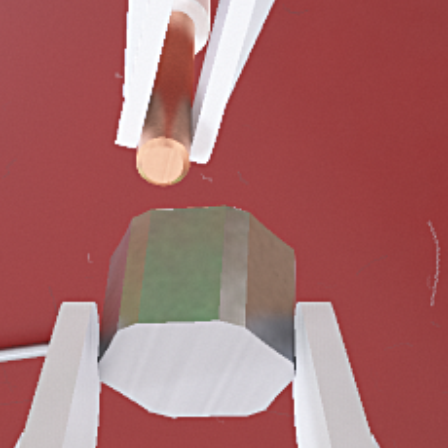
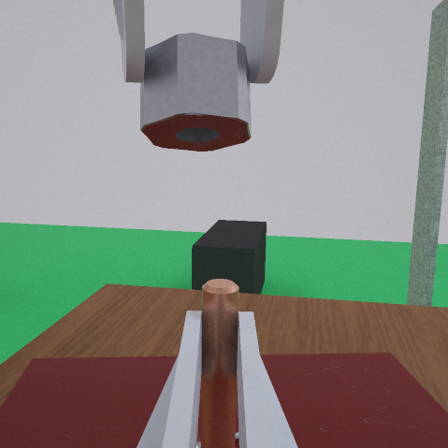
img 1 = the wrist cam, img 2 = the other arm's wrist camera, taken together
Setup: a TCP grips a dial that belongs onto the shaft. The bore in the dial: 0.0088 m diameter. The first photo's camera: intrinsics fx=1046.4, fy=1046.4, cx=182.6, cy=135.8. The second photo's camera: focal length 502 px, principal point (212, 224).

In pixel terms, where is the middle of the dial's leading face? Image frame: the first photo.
(202, 258)
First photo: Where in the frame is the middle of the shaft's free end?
(162, 164)
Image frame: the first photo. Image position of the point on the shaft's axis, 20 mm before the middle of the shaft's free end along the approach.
(156, 232)
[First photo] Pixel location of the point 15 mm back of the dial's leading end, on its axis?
(194, 365)
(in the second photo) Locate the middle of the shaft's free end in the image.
(220, 283)
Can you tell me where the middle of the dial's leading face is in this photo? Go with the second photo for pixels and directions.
(197, 135)
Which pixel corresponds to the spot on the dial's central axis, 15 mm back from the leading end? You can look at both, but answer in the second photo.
(196, 66)
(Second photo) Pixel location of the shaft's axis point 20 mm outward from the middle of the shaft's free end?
(221, 197)
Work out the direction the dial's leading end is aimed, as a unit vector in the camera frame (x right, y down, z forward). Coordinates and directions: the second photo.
[0.02, 0.99, -0.16]
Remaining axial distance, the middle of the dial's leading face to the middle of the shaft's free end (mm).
33.8 mm
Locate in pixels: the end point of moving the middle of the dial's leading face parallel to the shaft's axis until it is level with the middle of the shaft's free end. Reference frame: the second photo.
(196, 292)
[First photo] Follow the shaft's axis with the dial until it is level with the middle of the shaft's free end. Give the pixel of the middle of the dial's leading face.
(204, 138)
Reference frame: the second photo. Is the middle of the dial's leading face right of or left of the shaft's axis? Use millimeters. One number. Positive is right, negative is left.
-5.3
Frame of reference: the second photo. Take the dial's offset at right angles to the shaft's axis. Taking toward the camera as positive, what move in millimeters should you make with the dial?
-6.0 mm
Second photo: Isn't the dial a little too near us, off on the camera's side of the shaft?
Yes
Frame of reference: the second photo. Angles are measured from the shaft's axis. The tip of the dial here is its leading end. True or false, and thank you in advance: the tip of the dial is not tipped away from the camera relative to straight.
True
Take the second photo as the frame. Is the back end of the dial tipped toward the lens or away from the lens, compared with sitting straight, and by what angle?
Away from the lens, 22°
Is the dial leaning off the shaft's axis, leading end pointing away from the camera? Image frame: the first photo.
No
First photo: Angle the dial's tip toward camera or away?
away
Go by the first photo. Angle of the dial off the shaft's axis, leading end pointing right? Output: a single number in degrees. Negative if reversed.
2
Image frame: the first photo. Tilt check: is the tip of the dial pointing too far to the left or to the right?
right
